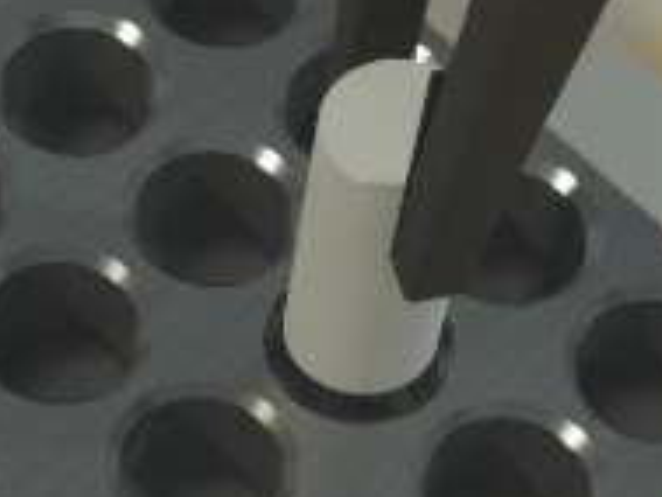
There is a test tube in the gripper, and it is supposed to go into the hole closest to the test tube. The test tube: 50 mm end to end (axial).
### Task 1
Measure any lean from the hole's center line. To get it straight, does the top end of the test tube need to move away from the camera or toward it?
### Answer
Toward

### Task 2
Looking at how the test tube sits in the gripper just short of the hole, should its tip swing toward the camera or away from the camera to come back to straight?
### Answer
Its tip should swing 2° away from the camera.

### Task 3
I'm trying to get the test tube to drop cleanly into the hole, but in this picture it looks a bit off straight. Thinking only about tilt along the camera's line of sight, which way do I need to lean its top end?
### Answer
Toward the camera
